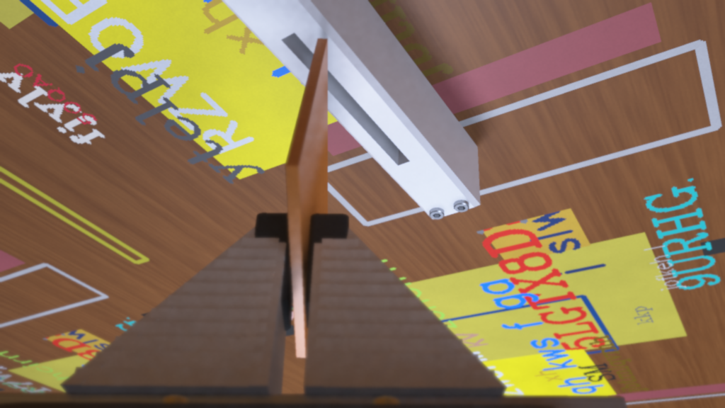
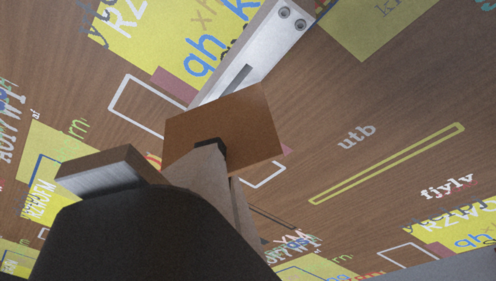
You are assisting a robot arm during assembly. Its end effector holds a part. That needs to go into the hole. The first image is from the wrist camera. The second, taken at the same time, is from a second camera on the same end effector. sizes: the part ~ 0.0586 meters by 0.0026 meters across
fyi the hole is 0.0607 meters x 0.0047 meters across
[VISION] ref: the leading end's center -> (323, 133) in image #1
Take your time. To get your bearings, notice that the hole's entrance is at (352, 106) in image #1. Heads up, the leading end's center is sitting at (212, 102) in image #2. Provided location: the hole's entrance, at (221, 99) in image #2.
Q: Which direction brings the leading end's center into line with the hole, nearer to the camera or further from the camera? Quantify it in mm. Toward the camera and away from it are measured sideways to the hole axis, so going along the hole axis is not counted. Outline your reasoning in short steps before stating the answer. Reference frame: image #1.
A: Image #1: leading end at (323, 133), hole at (352, 106)
Image #2: leading end at (212, 102), hole at (221, 99)
Let g be the gap along the axis, d the offset away from image #1's camera, and s the offset to the right in image #1
s ≈ -7.3 mm
In image #1 it looks 8.7 mm out along the axis: 0.71 g + 0.7 d + 0.02 s = 8.7
In image #2 it looks -4.5 mm across the axis (right is positive): -0.87 d + 0.5 s = -4.5
Solving: g = 11.5 mm, d = 1.0 mm
Final answer: nearer, 1.0 mm
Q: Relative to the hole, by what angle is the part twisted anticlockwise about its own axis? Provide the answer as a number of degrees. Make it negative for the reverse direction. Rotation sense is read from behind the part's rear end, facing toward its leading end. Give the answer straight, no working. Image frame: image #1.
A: -35
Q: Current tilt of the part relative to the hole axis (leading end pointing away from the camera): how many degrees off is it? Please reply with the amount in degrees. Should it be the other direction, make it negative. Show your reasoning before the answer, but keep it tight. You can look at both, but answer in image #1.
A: Leading end at (323, 133)
50 mm back along its center line: (301, 253)
If it were straight, that would be at (300, 286)
The difference has a component of 26.7 px nearer to the camera
At about 2.07 px/mm, that's 26.7 / 2.07 = 12.9 mm
Its rear end leans asin(12.9 / 50) = 15° that way, so its leading end points further from the camera
Final answer: +15
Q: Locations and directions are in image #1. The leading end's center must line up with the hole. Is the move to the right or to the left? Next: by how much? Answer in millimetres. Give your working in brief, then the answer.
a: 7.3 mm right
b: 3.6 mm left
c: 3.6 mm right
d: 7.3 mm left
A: Leading end at (323, 133), hole at (352, 106)
Gap along the axis ≈ 11.4 mm
Pushed straight in, it lands at (327, 105)
Its miss has a component of 24.4 px to the left
Scale that way ≈ 3.33 px/mm
Offset = 24.4 / 3.33 = 7.3 mm
Final answer: a
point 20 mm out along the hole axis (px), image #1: (346, 157)
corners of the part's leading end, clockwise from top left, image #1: (317, 37), (327, 38), (328, 211), (319, 210)
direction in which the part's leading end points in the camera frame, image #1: [0.05, -0.63, 0.77]
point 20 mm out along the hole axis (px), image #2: (215, 122)
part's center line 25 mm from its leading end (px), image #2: (215, 130)
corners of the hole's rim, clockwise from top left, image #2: (246, 63), (253, 67), (202, 128), (195, 125)
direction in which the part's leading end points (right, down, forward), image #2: [-0.13, -0.67, 0.73]
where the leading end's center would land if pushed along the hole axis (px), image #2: (216, 90)
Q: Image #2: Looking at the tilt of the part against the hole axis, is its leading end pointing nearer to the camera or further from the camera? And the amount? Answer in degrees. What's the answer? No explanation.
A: further, 8°
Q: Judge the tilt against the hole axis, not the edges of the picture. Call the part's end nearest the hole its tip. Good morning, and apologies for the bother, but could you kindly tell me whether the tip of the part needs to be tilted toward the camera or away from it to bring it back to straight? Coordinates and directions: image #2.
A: Toward
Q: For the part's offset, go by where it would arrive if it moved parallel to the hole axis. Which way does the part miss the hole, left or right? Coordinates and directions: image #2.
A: left
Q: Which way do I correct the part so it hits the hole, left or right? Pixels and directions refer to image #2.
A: right
